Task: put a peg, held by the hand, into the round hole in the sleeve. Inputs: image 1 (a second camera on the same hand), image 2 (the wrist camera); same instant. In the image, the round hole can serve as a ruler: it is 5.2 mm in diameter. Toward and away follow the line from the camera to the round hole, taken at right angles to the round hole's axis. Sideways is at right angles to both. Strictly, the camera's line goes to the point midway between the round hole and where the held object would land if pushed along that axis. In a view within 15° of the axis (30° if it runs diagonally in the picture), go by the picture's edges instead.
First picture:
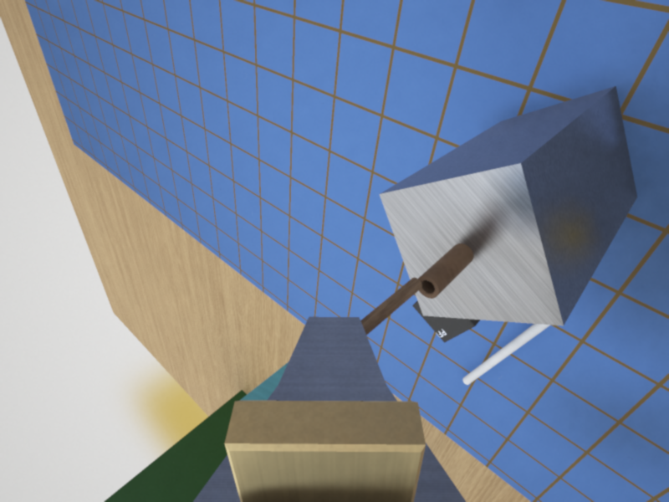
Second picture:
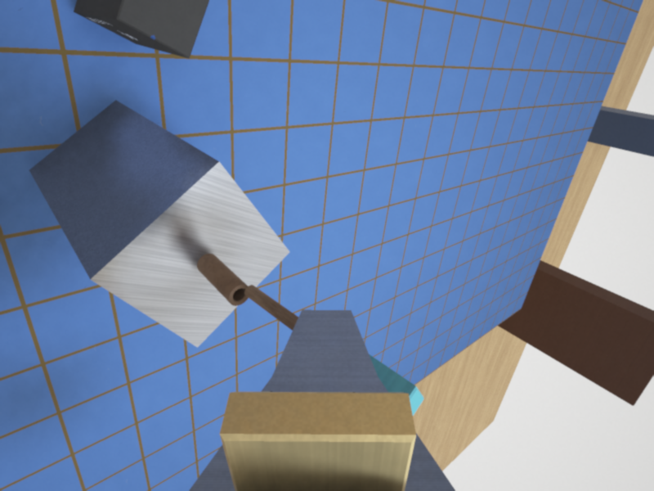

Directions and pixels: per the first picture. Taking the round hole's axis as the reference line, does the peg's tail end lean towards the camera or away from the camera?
away
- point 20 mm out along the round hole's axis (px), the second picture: [270, 325]
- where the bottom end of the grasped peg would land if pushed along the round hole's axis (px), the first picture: [417, 282]
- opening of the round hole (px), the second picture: [239, 295]
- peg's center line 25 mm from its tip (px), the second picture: [293, 322]
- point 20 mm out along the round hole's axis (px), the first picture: [394, 318]
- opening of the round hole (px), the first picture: [427, 287]
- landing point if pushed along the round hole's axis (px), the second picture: [249, 290]
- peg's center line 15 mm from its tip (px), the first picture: [389, 306]
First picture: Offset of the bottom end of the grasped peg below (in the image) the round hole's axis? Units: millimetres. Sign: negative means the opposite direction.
-3.5
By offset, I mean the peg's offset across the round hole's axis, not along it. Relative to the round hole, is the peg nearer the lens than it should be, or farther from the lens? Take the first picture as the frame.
Farther
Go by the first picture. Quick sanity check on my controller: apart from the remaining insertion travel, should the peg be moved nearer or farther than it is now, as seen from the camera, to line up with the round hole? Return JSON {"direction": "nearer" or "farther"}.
{"direction": "nearer"}
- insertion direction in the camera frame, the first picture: [0.66, -0.44, 0.61]
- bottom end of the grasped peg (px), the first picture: [416, 283]
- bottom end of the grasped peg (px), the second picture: [250, 290]
